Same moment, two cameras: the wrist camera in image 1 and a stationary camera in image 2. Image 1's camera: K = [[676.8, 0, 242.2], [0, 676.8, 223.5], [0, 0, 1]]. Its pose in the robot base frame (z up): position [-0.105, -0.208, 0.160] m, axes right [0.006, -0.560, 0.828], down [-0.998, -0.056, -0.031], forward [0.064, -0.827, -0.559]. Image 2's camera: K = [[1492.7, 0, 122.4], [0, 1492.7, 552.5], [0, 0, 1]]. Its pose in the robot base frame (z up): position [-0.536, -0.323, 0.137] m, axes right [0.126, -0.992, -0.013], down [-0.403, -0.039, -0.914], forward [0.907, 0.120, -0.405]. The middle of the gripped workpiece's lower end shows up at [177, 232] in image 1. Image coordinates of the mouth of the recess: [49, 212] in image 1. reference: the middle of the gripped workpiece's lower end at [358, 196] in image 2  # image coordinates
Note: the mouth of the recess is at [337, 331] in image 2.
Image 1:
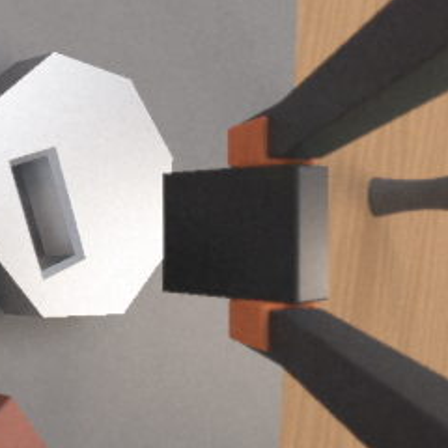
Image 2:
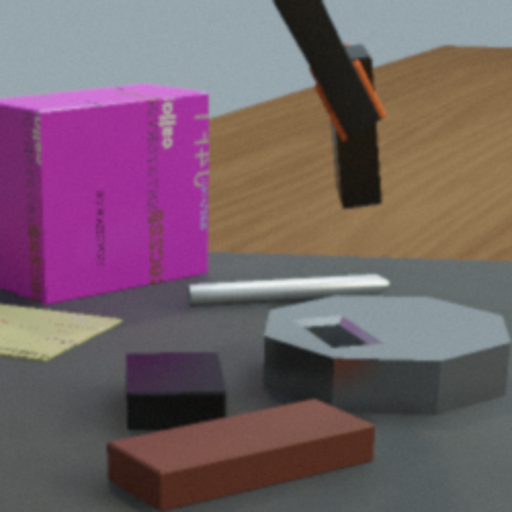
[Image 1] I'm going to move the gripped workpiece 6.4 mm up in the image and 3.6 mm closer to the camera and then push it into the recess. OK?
No. Tilt the gripped workpiece's tail end 7 degrees farther from the camera, pivoting on its leading end. Roll it 18 degrees counterclockwise, as seen from its tail end. Then make that move, and push it straight in.

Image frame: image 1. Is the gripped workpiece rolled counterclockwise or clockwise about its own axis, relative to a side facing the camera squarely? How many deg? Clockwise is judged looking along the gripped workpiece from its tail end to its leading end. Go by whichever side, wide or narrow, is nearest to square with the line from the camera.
1 degree counterclockwise
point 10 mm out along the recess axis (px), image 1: [74, 211]
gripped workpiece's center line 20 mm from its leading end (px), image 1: [239, 232]
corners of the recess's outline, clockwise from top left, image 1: [15, 165], [52, 154], [79, 255], [46, 271]
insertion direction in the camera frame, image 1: [-0.83, 0.03, 0.56]
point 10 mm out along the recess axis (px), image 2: [338, 298]
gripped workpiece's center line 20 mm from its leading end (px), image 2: [353, 126]
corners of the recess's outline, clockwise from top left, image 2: [301, 320], [338, 317], [375, 342], [335, 345]
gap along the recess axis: 41.5 mm
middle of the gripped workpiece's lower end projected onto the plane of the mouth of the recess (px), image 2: [351, 337]
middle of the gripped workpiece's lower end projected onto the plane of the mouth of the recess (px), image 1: [60, 235]

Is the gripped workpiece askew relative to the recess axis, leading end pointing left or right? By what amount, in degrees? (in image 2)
7 degrees right

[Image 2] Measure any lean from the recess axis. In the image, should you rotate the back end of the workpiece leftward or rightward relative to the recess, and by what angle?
Rightward, 7°
